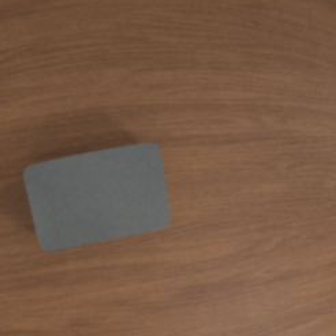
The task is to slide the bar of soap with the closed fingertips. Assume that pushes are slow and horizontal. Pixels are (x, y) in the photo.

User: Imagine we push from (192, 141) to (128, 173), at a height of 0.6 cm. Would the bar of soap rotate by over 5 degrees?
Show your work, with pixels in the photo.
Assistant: In the photo, it goes mostly left.
The center of mass is at (97, 194).
The push's line passes through the center of mass.
Pushing left, through the center of mass, slides it with almost no turn.
Answer: No
